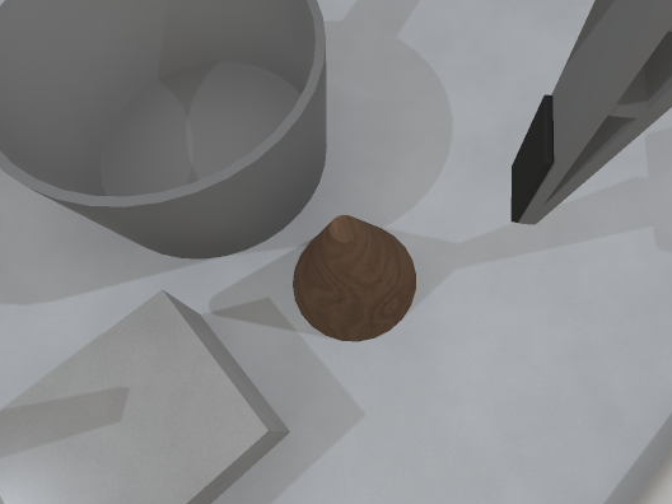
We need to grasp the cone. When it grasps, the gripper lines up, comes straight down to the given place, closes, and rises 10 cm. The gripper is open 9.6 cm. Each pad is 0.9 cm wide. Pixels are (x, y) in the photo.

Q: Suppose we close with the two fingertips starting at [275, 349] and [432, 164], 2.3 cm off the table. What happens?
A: It's held firmly, and lifts cleanly.
